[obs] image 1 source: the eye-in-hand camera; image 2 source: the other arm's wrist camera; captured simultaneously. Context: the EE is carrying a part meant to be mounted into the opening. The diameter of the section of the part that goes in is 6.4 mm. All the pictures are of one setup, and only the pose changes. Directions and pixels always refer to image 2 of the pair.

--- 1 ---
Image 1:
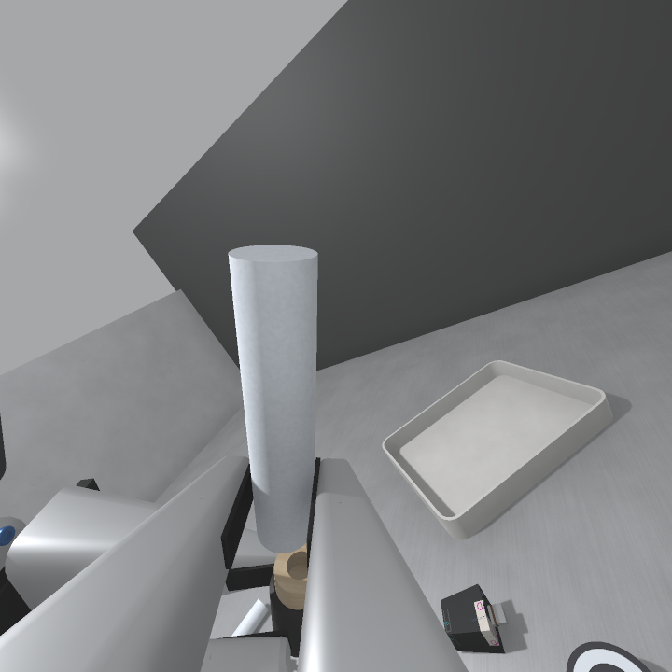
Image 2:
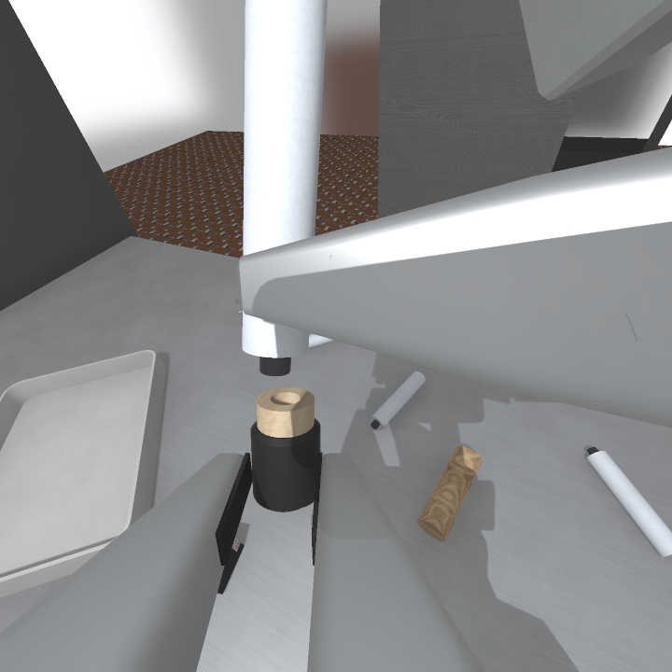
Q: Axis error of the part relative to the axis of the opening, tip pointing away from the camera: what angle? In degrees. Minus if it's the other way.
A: 0
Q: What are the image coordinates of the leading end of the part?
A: (275, 371)
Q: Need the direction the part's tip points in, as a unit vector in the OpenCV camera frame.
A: [-0.07, 0.97, 0.22]
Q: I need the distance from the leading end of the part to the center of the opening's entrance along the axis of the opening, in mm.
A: 7.5

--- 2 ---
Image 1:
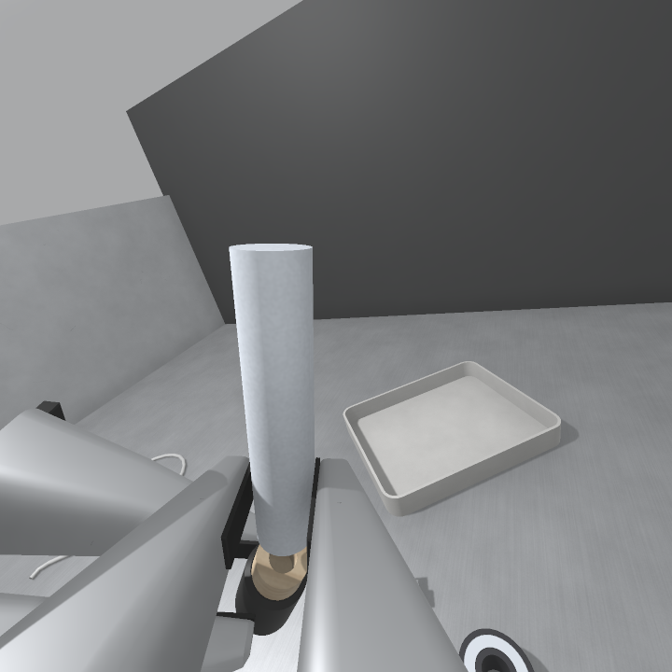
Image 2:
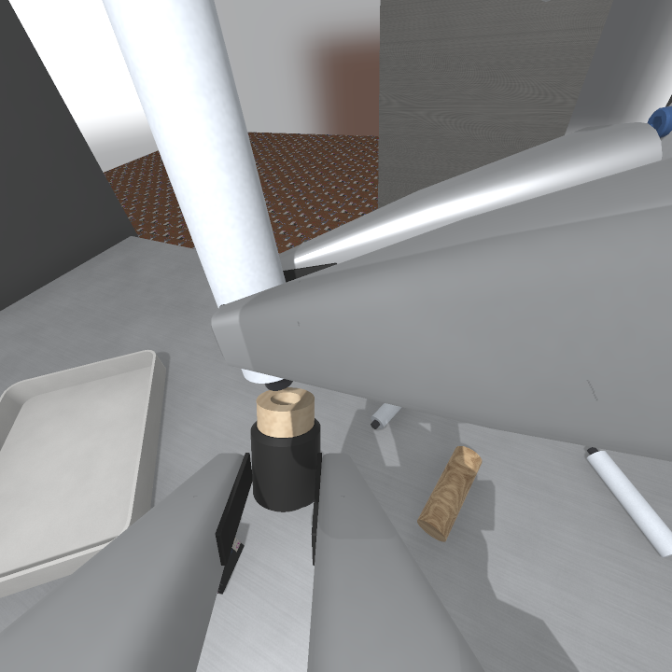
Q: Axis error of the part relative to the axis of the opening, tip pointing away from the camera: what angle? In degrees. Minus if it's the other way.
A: +14
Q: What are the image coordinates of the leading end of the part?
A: (279, 382)
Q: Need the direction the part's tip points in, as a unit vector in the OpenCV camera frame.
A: [0.16, 0.86, 0.49]
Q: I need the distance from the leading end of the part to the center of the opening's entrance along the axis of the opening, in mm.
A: 3.9

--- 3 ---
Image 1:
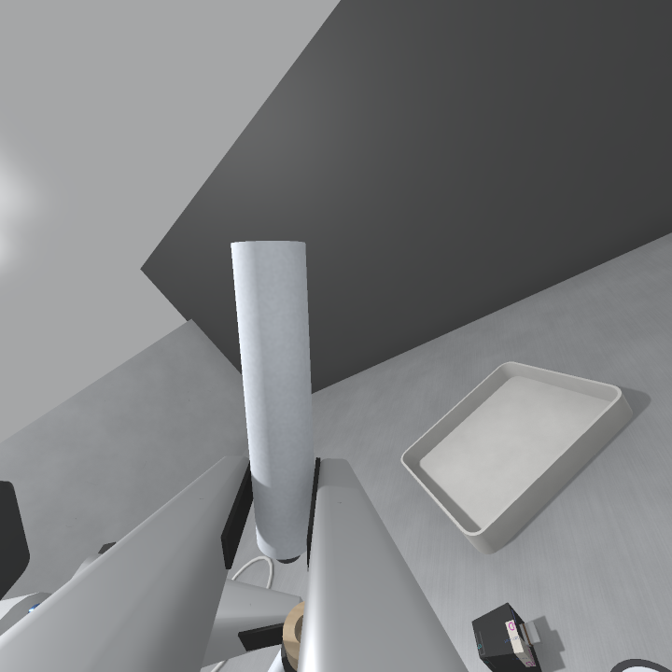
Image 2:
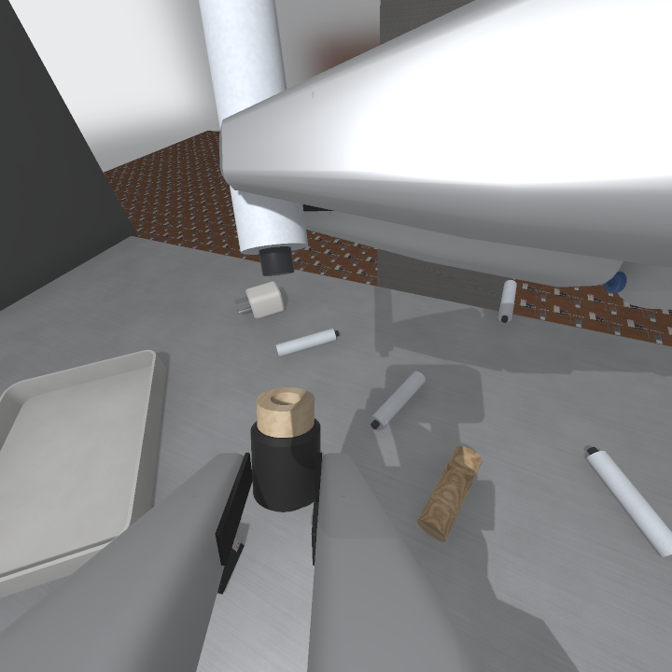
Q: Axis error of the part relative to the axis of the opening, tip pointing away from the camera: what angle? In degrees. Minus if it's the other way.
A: -6
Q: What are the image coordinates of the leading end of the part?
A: (278, 274)
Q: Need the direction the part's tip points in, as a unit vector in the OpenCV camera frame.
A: [0.13, 0.98, 0.15]
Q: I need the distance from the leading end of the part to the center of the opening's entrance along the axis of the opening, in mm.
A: 27.3

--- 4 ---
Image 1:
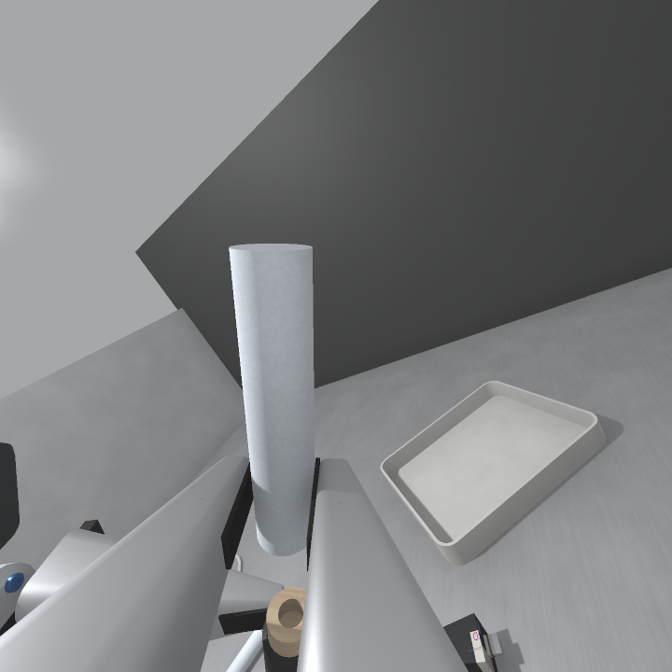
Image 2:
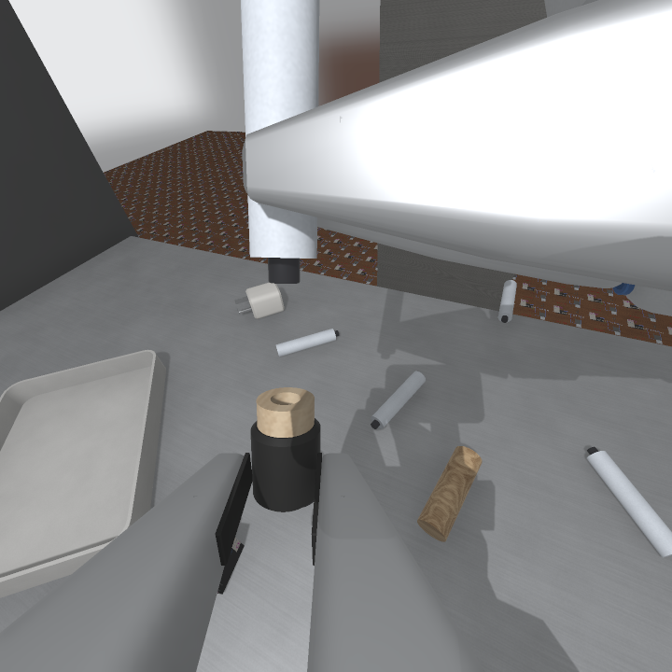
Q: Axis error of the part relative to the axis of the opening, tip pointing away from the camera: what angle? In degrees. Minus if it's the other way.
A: 0
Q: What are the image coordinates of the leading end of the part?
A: (284, 282)
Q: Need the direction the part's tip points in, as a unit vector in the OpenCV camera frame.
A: [-0.02, 0.97, 0.23]
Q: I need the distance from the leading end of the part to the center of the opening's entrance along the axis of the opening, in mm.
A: 25.6

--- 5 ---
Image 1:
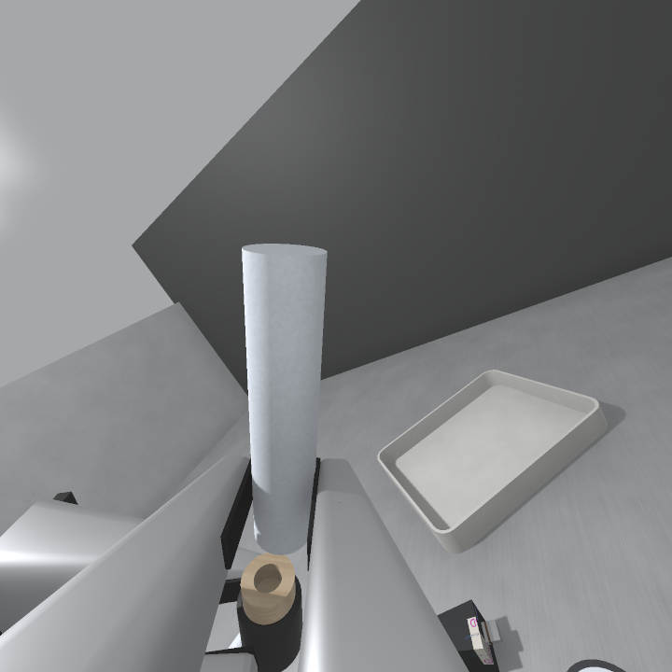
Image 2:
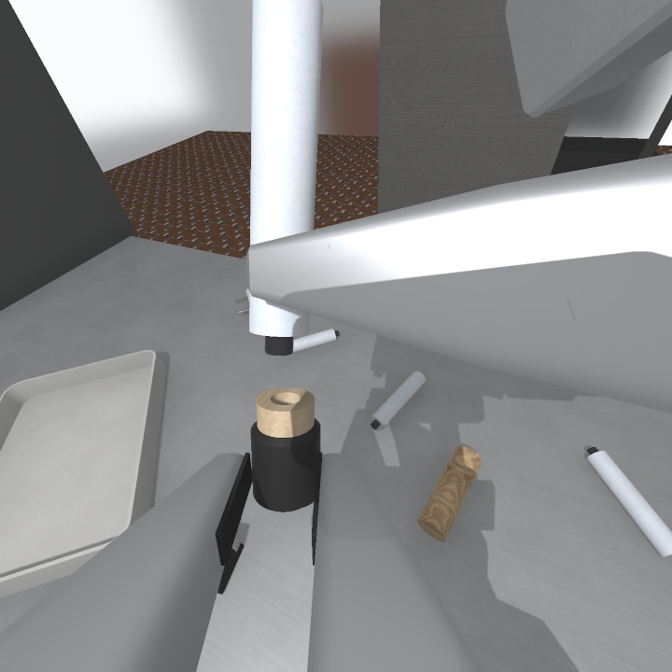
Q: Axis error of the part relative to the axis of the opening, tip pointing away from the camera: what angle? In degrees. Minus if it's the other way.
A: -2
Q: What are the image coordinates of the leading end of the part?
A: (279, 352)
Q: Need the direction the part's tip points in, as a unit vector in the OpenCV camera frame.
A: [-0.06, 0.98, 0.18]
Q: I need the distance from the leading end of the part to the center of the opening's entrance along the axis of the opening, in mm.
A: 9.5

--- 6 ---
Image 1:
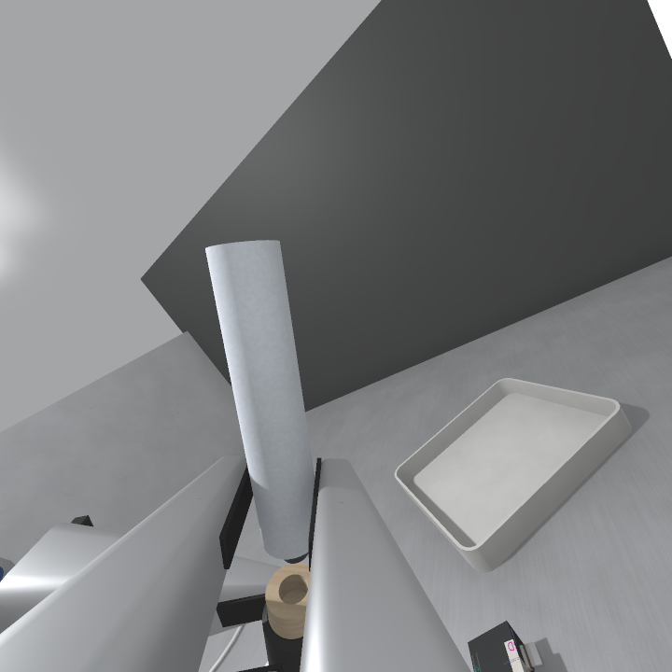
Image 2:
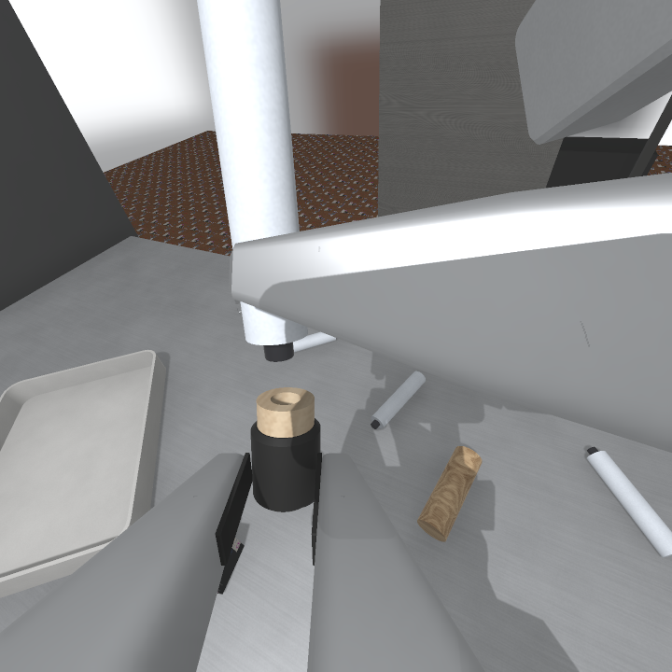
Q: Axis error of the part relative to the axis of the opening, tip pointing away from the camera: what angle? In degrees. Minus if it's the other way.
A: +3
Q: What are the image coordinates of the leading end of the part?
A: (279, 356)
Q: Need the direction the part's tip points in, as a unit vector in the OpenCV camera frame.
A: [0.06, 0.95, 0.29]
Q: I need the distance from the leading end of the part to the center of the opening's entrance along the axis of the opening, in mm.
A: 9.3
